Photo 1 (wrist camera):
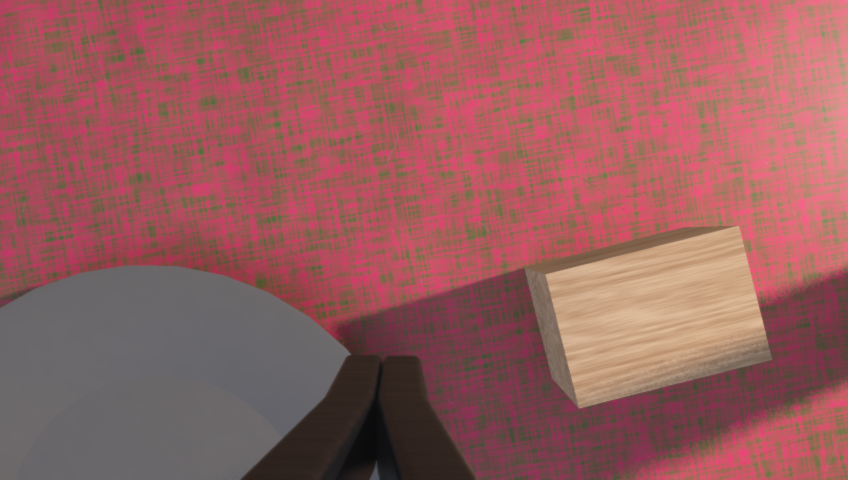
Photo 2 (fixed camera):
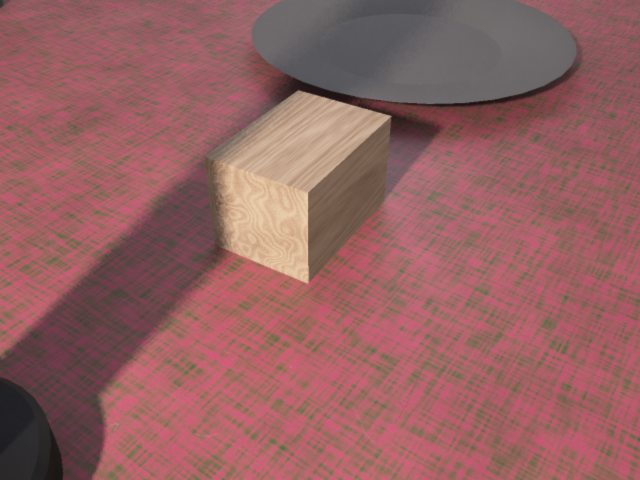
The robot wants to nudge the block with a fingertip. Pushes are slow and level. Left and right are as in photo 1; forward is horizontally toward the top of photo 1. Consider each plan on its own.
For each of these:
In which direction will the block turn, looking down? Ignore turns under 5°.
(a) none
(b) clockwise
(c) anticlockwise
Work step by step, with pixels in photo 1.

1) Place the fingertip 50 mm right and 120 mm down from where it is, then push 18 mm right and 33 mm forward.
Center of mass: (636, 309)
Path: (511, 324) to (551, 251)
Looking along the push, its line passes 45 mm left of the center of mass.
Pushing on the left turns it clockwise.
Answer: b

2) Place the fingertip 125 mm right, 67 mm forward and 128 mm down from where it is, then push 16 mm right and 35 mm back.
Center of mass: (636, 309)
Path: (668, 178) to (703, 253)
Looking along the push, its line passes 43 mm left of the center of mass.
Pushing on the left turns it clockwise.
Answer: b

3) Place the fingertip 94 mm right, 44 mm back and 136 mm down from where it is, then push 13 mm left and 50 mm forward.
Center of mass: (636, 309)
Path: (598, 409) to (572, 306)
Looking along the push, its line passes 23 mm left of the center of mass.
Pushing on the left turns it clockwise.
Answer: b

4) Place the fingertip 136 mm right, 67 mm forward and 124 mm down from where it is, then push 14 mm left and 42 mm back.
Center of mass: (636, 309)
Path: (696, 176) to (666, 266)
Looking along the push, its line passes 10 mm left of the center of mass.
Pushing on the left turns it clockwise.
Answer: b

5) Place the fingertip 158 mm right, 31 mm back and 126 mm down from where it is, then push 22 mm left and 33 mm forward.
Center of mass: (636, 309)
Path: (740, 388) to (693, 317)
Looking along the push, its line passes 22 mm right of the center of mass.
Pushing on the right turns it counterclockwise.
Answer: c

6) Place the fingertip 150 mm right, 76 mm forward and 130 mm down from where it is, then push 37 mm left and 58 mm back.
Center of mass: (636, 309)
Path: (719, 158) to (641, 281)
The line of the push goes through the center of mass.
The fingertip meets that side 47° from head-on, so it slides along it, and the force ends up left of the center of mass.
That turns it clockwise.
Answer: b
